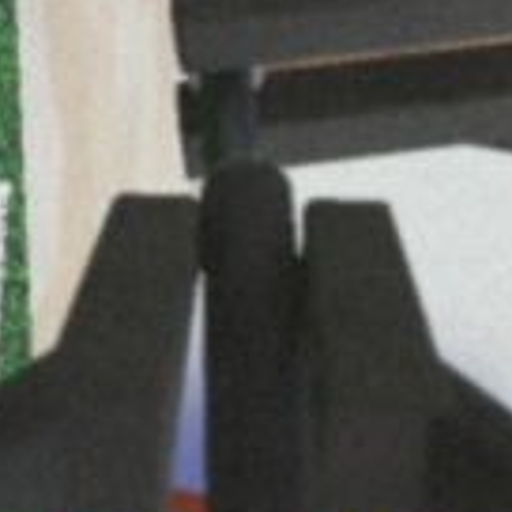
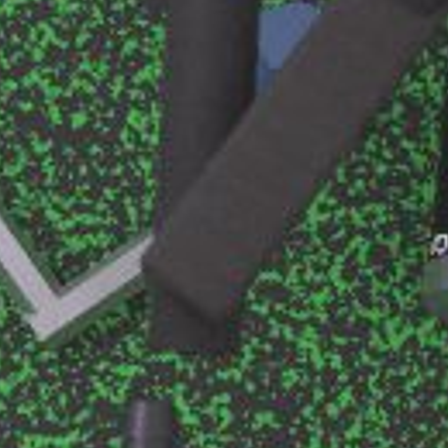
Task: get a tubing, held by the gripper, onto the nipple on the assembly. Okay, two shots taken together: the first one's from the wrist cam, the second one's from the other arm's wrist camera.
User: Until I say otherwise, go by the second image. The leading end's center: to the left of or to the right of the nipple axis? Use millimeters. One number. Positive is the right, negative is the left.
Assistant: 4
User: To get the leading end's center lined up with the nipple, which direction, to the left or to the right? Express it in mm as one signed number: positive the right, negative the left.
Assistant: -4
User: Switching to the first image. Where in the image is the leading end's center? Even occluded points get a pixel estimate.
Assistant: (246, 189)
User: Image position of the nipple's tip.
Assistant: (230, 178)
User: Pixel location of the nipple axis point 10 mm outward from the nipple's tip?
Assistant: (233, 260)
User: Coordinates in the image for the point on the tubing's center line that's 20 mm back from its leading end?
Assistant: (256, 376)
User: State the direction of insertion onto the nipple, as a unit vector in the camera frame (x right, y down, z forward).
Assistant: [-0.06, -0.68, 0.73]
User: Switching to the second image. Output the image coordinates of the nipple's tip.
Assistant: (149, 399)
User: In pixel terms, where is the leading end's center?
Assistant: (194, 352)
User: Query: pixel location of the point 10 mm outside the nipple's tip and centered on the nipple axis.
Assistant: (154, 296)
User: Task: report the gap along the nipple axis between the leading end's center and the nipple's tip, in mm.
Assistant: 5
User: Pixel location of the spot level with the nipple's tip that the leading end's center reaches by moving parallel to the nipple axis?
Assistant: (191, 403)
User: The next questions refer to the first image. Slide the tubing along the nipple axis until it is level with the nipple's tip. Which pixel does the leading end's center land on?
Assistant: (244, 150)
